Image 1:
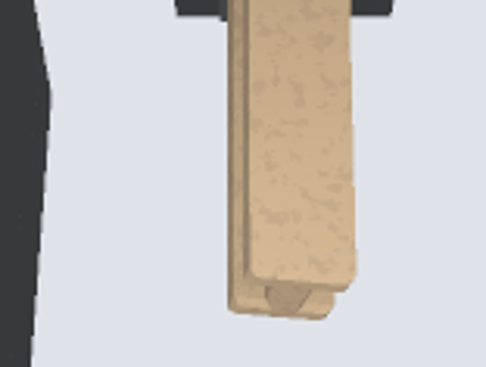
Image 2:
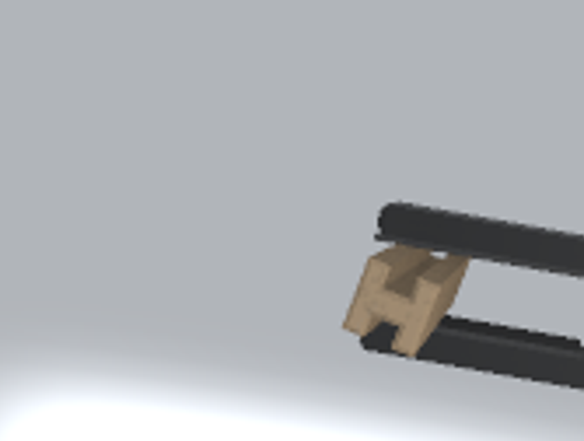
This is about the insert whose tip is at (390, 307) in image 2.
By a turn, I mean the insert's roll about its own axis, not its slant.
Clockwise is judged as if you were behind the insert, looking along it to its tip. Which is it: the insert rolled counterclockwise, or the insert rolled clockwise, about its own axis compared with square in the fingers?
Counterclockwise
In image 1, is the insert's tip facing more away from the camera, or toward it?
Toward
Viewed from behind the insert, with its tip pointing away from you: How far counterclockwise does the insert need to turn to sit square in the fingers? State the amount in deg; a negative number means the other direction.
-12
